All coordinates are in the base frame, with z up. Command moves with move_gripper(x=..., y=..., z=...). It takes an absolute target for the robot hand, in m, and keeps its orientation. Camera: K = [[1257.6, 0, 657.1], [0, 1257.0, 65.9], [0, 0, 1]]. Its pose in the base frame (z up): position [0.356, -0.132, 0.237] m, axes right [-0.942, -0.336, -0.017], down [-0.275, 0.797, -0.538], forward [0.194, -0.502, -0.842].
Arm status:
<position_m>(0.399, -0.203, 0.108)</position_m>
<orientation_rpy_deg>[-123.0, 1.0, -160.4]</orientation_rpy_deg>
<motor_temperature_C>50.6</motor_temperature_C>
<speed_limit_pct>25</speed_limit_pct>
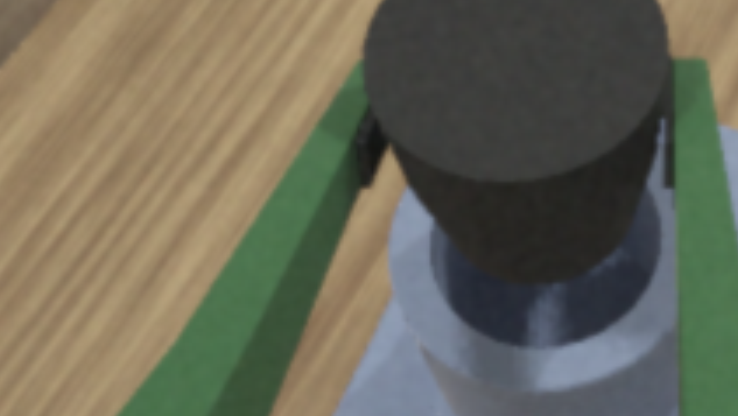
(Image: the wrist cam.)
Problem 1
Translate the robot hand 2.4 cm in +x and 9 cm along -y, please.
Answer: move_gripper(x=0.423, y=-0.293, z=0.108)
